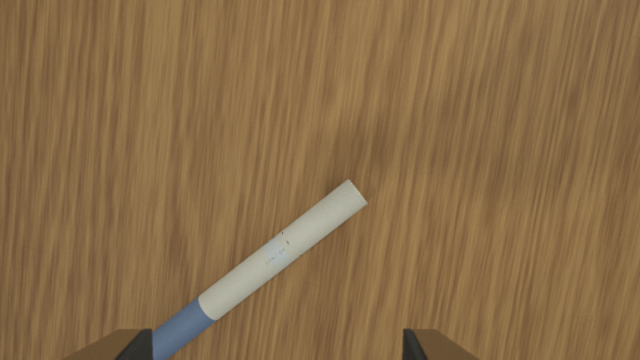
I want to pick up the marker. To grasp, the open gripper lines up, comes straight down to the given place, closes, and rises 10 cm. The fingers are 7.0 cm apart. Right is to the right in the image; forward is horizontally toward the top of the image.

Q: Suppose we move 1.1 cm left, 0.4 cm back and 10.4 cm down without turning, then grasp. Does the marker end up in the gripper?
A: No

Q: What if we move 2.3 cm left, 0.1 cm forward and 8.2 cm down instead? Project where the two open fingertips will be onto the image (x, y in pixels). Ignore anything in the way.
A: [165, 260] and [317, 261]
